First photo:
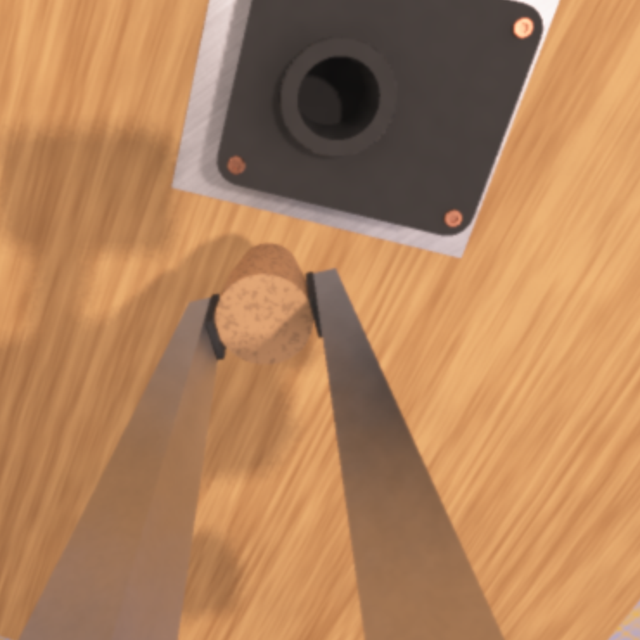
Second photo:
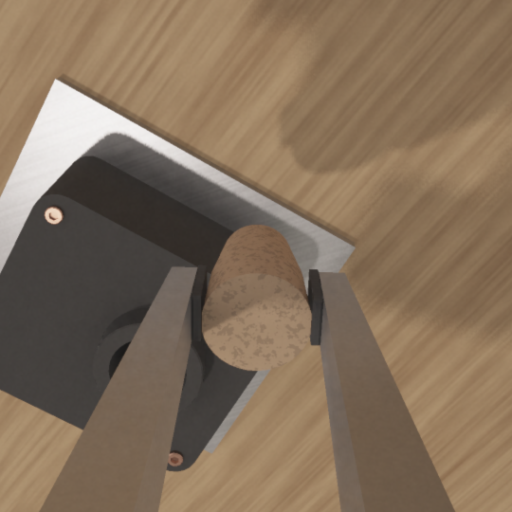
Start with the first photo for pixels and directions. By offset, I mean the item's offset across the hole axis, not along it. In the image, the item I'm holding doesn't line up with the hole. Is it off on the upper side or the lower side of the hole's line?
lower
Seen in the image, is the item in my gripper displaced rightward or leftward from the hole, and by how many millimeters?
Leftward, 15.9 mm
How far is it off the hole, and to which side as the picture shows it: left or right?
15.9 mm to the left
